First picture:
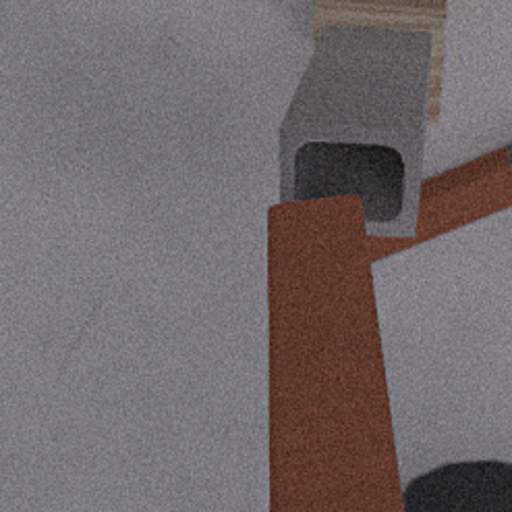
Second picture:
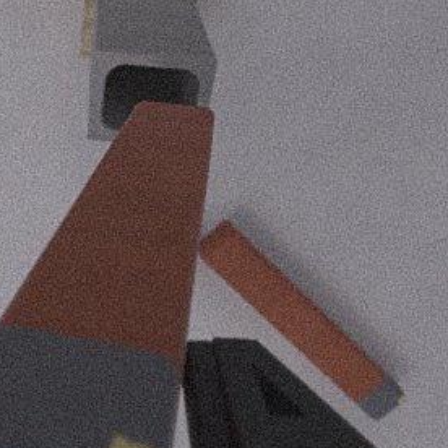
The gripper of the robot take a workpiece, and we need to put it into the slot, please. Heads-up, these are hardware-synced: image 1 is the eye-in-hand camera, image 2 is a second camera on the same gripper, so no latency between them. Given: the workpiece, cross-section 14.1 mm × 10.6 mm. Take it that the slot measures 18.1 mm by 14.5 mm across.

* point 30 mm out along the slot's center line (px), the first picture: (318, 301)
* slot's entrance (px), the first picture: (348, 184)
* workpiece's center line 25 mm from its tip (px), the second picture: (156, 177)
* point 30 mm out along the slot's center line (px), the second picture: (162, 190)
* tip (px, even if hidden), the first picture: (316, 219)
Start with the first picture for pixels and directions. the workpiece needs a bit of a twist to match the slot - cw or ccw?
cw
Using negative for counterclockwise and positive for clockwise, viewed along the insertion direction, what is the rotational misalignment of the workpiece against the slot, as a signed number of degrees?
-4°
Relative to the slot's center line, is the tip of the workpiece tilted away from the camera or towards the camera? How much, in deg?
10 degrees towards
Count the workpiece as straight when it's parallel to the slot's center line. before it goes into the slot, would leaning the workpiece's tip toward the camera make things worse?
yes
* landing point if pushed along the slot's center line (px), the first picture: (327, 182)
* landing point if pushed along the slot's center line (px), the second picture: (167, 103)
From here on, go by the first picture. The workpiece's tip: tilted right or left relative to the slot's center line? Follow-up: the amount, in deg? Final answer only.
15 degrees left
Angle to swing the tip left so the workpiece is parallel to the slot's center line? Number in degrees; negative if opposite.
-15
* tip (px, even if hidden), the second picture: (172, 131)
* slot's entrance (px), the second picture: (150, 102)
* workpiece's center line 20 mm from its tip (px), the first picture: (324, 328)
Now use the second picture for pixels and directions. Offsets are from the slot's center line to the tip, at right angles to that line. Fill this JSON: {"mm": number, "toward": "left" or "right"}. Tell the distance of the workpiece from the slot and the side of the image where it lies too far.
{"mm": 3.3, "toward": "right"}
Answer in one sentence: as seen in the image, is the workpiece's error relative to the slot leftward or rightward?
Its error is rightward.
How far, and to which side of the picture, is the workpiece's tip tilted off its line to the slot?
8° to the right
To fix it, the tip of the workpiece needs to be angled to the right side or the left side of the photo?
It needs to be angled to the left side.
